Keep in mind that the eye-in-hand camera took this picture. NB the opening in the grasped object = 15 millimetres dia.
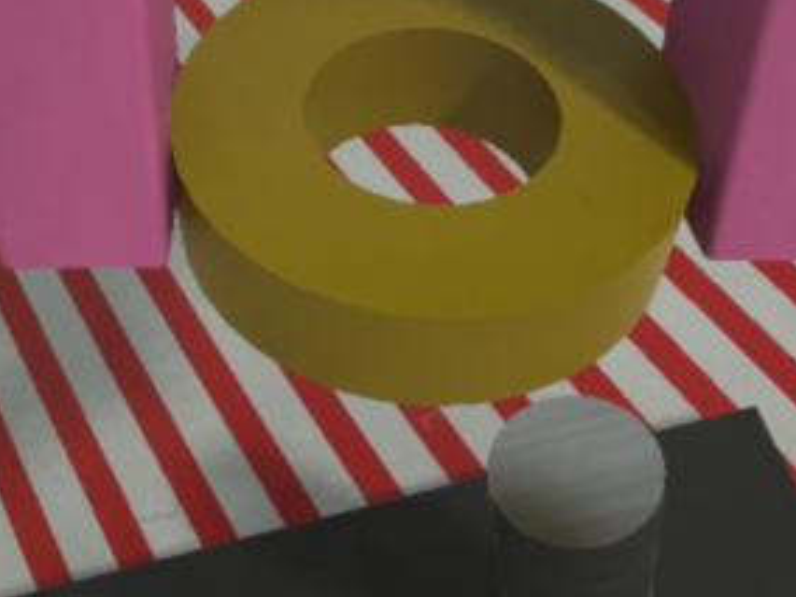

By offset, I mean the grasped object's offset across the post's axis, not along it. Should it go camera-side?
Yes.
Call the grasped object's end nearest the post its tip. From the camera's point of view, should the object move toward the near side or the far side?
Toward the near side.
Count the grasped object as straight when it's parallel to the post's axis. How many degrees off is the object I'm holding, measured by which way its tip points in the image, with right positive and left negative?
-10.3°
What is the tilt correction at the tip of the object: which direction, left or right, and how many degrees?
Right, 10.3°
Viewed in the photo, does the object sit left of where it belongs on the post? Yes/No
Yes
